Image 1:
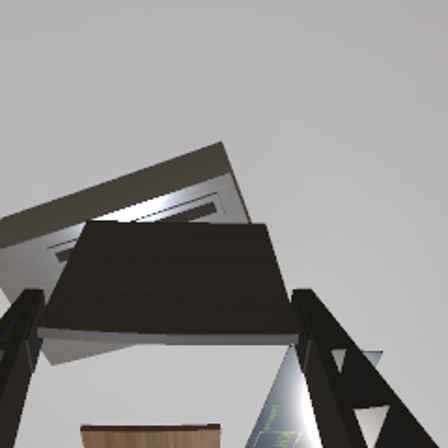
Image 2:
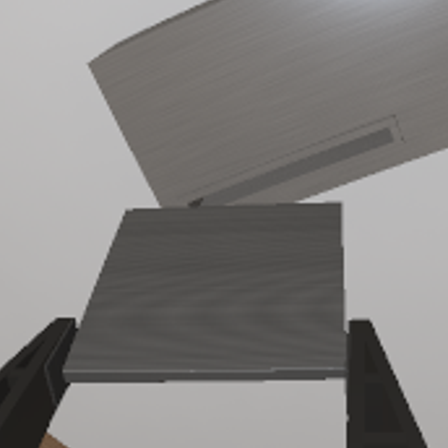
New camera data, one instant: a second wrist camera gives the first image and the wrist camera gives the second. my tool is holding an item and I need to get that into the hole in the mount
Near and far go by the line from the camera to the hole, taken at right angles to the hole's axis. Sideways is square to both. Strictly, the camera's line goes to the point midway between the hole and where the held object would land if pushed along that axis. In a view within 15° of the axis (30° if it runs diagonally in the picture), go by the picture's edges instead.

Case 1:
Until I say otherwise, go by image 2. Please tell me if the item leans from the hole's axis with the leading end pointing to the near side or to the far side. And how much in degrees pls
Near side, 5.7°
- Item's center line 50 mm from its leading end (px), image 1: [169, 300]
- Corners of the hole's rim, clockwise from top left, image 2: [187, 203], [388, 126], [394, 141], [194, 216]
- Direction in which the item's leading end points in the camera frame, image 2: [-0.05, -0.59, 0.80]
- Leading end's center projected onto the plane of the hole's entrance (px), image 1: [175, 214]
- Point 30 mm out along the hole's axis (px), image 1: [128, 281]

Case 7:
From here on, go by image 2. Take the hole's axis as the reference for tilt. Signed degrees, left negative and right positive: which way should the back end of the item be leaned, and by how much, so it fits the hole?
-4.9°
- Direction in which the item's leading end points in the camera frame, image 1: [0.05, -0.22, 0.97]
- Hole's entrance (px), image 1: [133, 233]

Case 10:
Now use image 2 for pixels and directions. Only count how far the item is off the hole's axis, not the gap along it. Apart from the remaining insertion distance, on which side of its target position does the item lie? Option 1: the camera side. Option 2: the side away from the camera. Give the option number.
2

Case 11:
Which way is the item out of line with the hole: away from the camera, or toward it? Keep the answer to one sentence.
It is out of line away from the camera.
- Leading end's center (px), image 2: [232, 209]
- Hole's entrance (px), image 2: [287, 172]
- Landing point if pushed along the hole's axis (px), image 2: [236, 198]

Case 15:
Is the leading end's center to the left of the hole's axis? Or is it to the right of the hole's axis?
Left

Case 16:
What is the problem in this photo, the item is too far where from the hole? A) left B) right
A

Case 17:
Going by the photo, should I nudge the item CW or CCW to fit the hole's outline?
Nudge it 21.0° CCW.
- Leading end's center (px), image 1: [175, 226]

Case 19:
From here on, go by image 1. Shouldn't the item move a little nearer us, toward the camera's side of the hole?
No
